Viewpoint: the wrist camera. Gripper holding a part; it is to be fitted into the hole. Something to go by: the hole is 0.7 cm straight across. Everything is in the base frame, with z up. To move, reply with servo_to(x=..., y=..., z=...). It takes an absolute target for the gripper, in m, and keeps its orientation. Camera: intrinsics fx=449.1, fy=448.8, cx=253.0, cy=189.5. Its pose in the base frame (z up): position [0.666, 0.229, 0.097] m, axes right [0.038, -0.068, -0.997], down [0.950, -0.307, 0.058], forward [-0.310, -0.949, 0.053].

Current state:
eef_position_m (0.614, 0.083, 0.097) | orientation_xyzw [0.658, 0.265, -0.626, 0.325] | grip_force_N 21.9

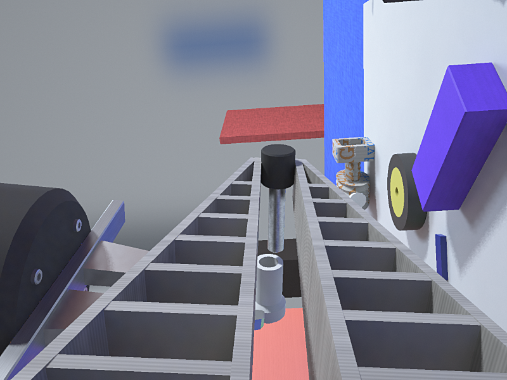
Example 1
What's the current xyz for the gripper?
(0.614, 0.083, 0.097)

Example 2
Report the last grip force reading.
21.9 N
